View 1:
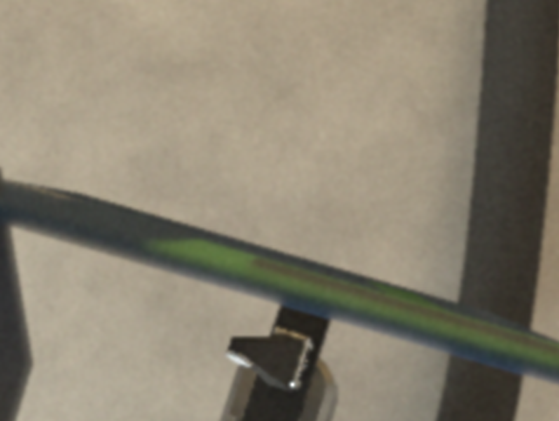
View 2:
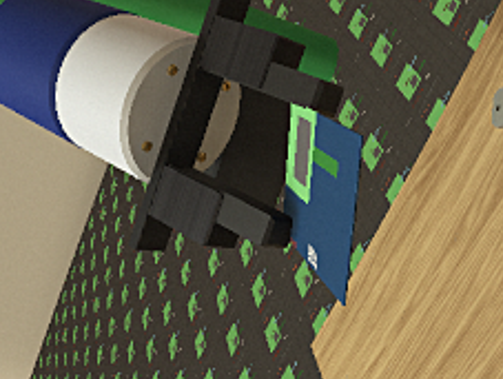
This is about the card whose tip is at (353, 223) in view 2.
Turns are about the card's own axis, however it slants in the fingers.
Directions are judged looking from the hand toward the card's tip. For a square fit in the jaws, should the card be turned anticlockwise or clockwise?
Anticlockwise
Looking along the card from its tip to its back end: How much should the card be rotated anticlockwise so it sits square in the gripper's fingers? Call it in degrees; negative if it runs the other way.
-16
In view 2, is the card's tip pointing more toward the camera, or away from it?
Toward
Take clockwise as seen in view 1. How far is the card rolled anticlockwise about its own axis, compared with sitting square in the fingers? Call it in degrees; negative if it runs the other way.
-16
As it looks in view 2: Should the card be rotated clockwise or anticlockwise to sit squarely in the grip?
Clockwise
